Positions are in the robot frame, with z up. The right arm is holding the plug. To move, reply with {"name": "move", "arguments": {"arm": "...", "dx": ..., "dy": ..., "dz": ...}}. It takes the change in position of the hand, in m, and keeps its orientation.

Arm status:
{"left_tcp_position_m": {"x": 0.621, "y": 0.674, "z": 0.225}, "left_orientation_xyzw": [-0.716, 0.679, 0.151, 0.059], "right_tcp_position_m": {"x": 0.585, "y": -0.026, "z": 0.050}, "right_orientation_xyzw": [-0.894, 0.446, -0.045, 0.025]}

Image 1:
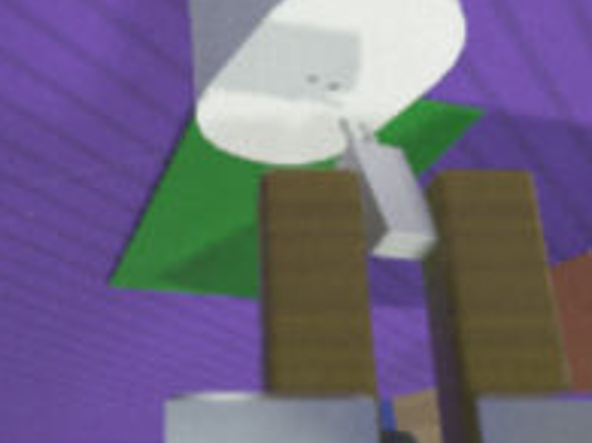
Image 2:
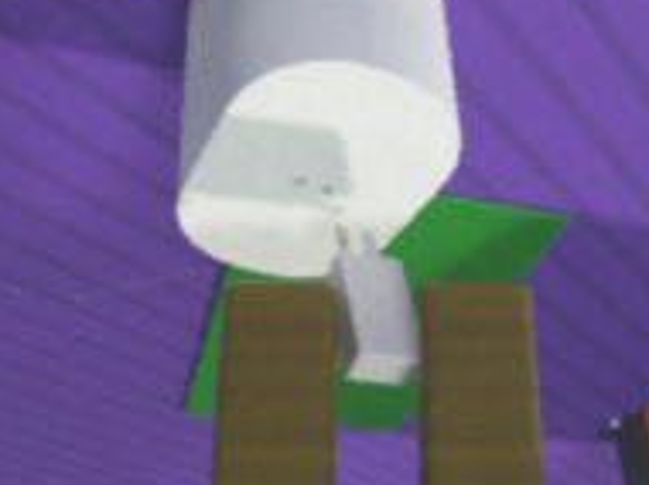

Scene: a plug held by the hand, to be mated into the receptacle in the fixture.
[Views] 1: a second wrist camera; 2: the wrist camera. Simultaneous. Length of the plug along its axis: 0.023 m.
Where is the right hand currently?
{"x": 0.585, "y": -0.026, "z": 0.050}
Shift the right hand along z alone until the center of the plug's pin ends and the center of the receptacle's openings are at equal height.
{"name": "move", "arguments": {"arm": "right", "dx": 0.000, "dy": 0.000, "dz": -0.003}}
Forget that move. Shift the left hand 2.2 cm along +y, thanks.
{"name": "move", "arguments": {"arm": "left", "dx": 0.000, "dy": 0.022, "dz": 0.000}}
